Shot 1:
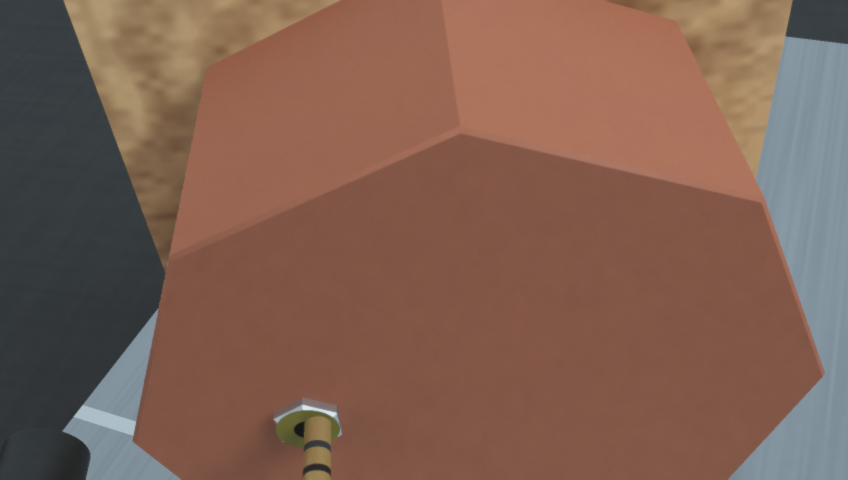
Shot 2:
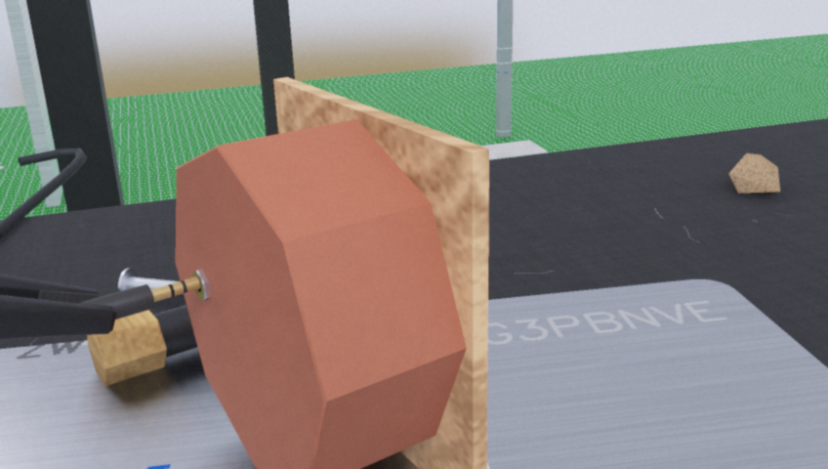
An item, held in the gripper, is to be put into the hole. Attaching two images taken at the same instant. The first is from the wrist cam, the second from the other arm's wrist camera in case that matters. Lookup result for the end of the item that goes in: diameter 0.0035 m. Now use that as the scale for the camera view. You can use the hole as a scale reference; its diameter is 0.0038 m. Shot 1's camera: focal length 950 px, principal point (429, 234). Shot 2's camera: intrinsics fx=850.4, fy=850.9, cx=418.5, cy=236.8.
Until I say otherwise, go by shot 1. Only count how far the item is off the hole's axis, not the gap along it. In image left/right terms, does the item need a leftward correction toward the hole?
Yes
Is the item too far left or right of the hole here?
right
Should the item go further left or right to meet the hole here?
left
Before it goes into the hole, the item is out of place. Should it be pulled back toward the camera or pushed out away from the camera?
Pushed out
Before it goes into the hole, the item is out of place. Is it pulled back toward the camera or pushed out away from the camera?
Pulled back
